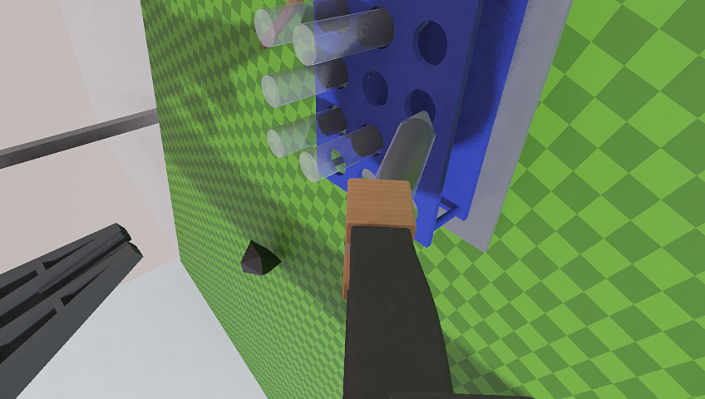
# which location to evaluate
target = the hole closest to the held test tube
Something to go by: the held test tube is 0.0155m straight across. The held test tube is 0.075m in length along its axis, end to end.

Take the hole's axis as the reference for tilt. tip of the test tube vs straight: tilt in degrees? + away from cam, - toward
+16°
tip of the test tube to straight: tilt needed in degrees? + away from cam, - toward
-16°
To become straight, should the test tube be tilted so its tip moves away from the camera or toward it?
It should be tilted so its tip moves toward the camera.
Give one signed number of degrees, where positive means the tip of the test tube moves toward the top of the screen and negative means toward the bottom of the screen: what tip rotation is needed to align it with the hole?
-25
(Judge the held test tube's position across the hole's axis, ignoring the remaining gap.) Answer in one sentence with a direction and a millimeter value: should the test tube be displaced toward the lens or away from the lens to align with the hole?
It should be displaced 7 mm away from the lens.
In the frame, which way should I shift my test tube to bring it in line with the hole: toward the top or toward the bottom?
top
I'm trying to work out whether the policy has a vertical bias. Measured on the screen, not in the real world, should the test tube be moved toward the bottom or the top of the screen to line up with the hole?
Top
